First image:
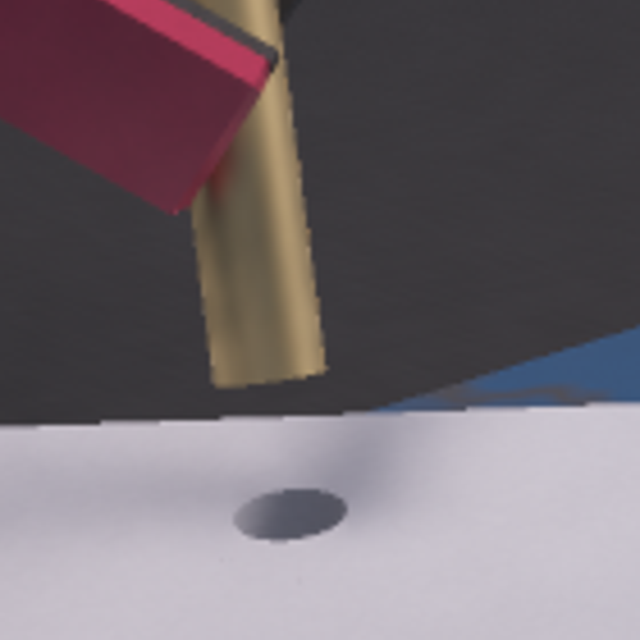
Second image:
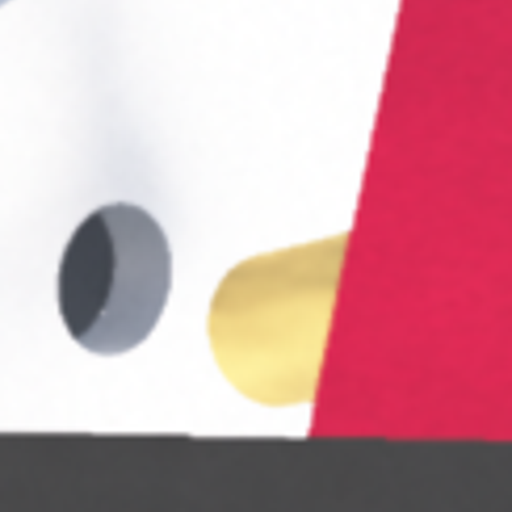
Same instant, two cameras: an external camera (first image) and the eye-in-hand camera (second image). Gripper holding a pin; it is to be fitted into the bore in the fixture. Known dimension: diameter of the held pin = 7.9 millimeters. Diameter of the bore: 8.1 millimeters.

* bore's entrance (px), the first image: (290, 514)
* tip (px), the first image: (270, 377)
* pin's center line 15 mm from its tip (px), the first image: (241, 165)
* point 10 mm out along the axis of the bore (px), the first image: (277, 386)
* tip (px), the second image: (275, 329)
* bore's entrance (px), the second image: (115, 280)
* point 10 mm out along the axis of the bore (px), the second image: (252, 303)
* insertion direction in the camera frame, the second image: [-0.77, -0.10, 0.64]
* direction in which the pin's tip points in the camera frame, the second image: [-0.57, 0.14, 0.81]
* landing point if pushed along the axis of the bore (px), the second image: (120, 302)
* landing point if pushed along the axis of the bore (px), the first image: (284, 522)
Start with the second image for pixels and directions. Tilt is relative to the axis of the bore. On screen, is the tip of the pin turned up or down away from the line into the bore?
down
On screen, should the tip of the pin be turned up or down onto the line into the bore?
up
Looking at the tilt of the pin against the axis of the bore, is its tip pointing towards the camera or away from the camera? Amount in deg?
away, 17°
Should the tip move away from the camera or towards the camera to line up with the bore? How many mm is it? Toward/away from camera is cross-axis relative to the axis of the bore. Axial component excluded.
towards, 0.6 mm
